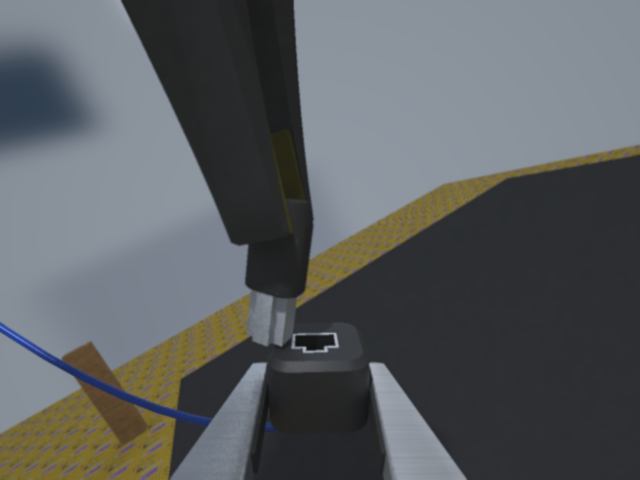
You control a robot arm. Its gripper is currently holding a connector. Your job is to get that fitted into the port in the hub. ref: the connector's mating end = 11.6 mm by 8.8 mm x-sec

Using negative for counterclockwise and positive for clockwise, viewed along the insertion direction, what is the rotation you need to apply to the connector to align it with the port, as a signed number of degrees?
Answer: -24°

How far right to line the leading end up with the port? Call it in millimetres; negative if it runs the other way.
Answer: 13.3

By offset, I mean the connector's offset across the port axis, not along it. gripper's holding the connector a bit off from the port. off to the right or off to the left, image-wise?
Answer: to the left

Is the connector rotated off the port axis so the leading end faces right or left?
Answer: Left

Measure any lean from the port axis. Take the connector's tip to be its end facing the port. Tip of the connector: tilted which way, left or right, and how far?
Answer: 8° to the left
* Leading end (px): [269, 335]
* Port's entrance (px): [314, 340]
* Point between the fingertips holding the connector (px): [277, 234]
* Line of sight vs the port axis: 61°
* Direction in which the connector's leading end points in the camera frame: [-0.13, 0.97, 0.19]
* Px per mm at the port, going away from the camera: 1.7
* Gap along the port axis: 1.6 mm
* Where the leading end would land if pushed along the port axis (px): [270, 340]
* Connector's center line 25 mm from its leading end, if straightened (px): [266, 253]
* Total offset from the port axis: 13.3 mm
